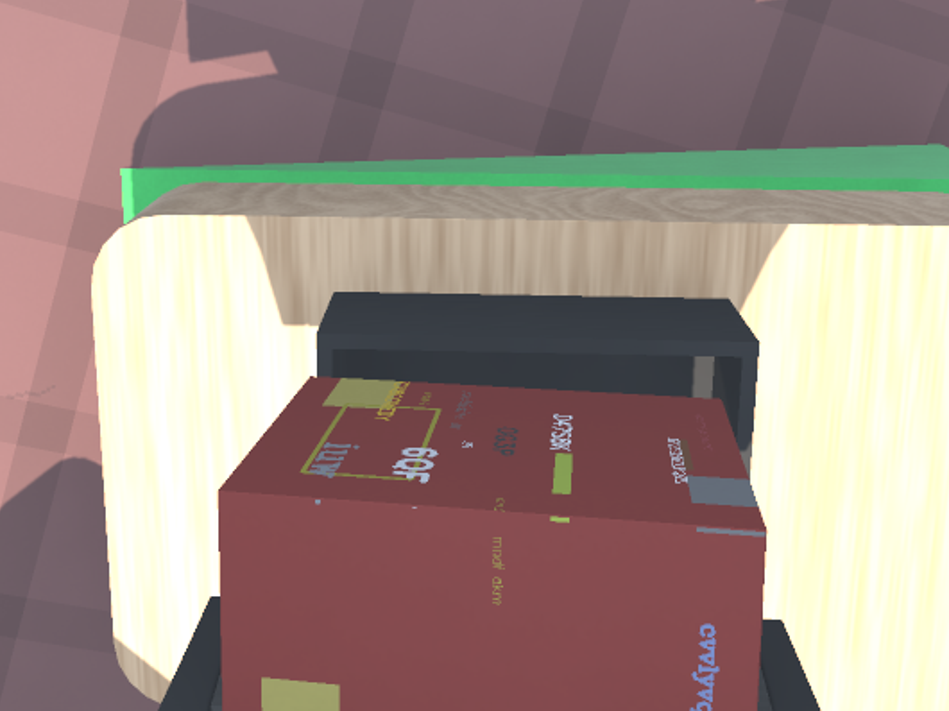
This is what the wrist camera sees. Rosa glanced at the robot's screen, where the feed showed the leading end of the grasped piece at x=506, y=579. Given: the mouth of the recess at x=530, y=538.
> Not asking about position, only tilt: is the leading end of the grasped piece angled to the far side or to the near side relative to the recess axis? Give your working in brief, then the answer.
If it were straight, the grasped piece would be seen about 32° from end-on
It's seen about 28° from end-on
Its rear end leans 32 - 28 = 4° to the near side, so its leading end points to the far side
Answer: Far side

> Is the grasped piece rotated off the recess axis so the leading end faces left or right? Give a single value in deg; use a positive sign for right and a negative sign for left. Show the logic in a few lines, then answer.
Leading end at x=506, y=579
20 mm back along its center line: x=493, y=665
If it were straight, that would be at x=510, y=677
The difference has a component of 16.7 px left
At about 8.64 px/mm, that's 16.7 / 8.64 = 1.9 mm
Its rear end leans asin(1.9 / 20) = 5° that way, so its leading end points right
Answer: +5

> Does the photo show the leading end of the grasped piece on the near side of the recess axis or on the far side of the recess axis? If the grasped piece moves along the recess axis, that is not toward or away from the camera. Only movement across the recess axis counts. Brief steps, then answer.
Leading end at x=506, y=579, recess at x=530, y=538
Gap along the axis ≈ 11.5 mm
Pushed straight in, it lands at x=504, y=534
Its miss has a component of 5.5 px to the near side
Scale that way ≈ 6.32 px/mm
Offset = 5.5 / 6.32 = 0.9 mm
Answer: Near side

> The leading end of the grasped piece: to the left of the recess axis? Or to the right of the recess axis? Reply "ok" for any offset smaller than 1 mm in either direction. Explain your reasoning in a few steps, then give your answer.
Leading end at x=506, y=579, recess at x=530, y=538
Gap along the axis ≈ 11.5 mm
Pushed straight in, it lands at x=504, y=534
Its miss has a component of 25.8 px left
Scale that way ≈ 6.96 px/mm
Offset = 25.8 / 6.96 = 3.7 mm
Answer: Left

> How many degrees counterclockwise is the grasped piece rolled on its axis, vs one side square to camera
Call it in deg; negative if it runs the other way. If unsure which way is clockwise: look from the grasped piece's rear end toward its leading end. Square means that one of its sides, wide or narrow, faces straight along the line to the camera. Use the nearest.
+7

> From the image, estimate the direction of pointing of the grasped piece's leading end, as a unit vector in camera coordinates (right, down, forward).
[0.15, -0.14, 0.98]

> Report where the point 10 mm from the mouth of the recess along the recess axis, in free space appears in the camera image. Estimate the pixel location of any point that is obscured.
x=534, y=578
